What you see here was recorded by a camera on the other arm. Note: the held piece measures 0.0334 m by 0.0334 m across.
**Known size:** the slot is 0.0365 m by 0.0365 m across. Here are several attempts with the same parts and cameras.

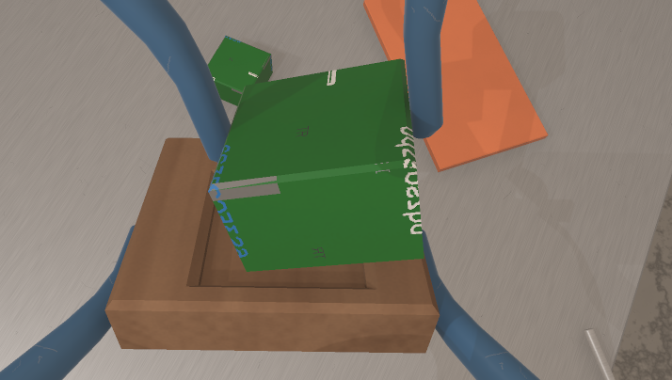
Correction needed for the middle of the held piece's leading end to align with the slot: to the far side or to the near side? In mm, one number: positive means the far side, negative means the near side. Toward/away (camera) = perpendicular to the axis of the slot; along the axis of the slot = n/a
7.7
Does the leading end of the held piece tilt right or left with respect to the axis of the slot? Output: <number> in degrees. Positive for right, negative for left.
14
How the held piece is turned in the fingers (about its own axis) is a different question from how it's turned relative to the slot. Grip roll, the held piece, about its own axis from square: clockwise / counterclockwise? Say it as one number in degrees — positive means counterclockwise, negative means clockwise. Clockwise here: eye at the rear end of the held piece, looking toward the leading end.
0

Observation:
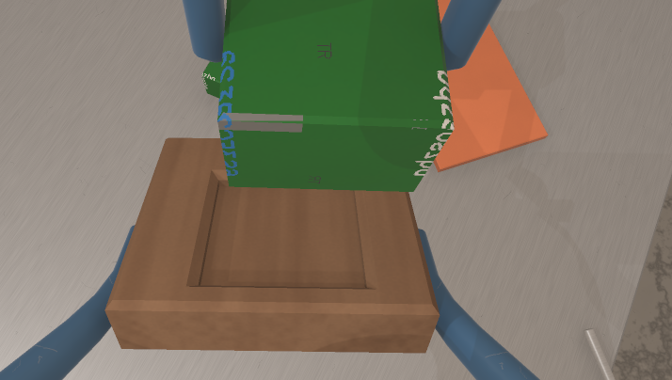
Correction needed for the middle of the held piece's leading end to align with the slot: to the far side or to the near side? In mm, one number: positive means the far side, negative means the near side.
1.3
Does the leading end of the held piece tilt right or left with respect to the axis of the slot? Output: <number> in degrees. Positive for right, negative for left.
-3
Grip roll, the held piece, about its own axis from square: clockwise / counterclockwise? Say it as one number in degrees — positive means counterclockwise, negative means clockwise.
0

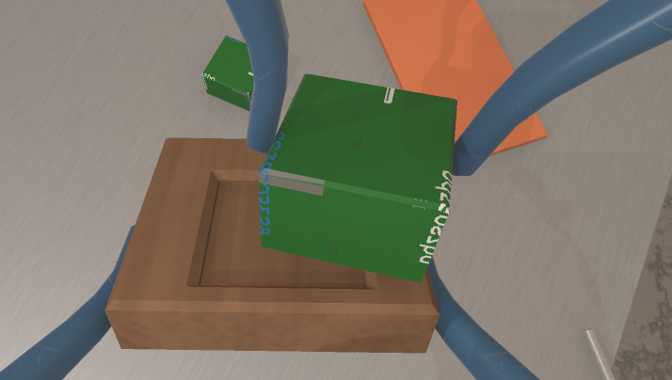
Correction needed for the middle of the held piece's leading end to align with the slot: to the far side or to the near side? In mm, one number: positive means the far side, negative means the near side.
1.1
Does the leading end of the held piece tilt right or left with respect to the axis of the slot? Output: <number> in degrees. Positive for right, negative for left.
-1
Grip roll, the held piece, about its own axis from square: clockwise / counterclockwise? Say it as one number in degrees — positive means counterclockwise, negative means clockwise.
-16

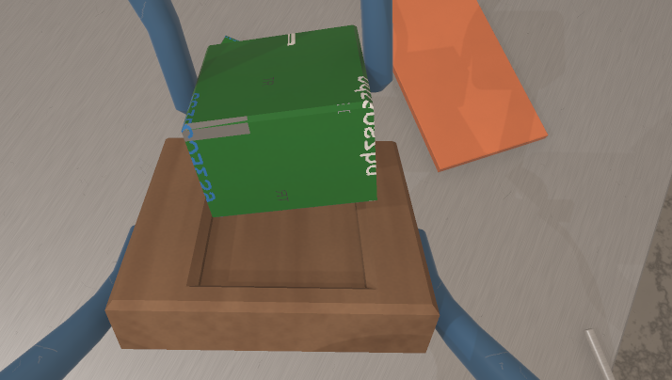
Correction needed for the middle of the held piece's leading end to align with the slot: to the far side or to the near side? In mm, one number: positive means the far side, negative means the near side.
-4.6
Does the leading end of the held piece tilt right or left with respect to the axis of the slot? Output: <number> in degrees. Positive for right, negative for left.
9
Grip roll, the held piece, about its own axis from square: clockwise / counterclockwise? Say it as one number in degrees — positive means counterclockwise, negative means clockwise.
0

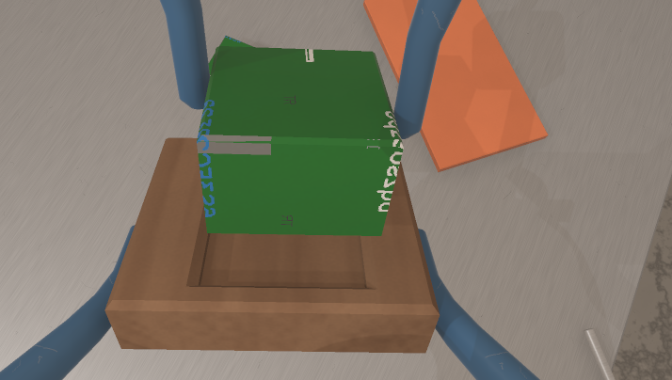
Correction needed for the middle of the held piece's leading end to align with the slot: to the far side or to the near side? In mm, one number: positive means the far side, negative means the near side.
2.2
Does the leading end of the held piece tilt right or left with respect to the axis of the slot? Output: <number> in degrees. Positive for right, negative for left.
-2
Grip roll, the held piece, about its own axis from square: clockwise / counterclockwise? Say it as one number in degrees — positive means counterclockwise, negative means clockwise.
15

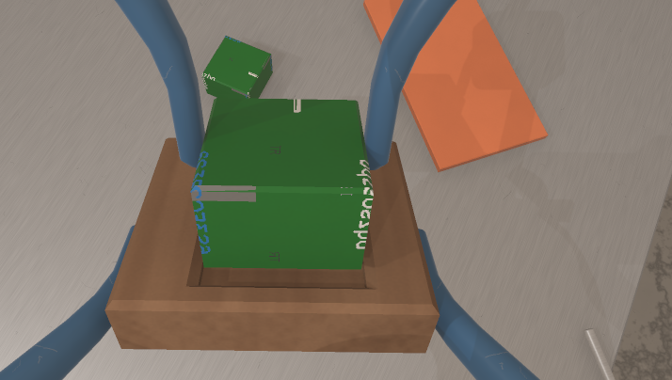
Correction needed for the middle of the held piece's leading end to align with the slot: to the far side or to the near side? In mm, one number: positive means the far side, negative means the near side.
0.0
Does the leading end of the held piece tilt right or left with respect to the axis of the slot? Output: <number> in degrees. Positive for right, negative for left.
0
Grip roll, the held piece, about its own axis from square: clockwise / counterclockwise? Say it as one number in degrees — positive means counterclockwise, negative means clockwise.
0

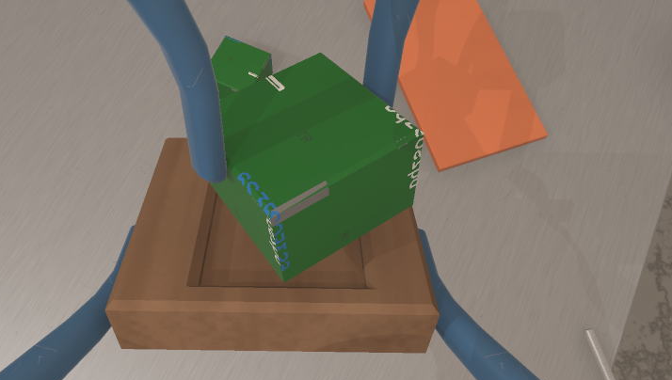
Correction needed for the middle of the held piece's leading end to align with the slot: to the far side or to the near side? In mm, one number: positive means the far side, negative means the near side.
-0.5
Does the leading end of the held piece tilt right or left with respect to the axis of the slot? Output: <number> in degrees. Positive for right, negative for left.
6
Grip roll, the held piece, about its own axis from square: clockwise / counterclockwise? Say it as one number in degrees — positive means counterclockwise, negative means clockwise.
0
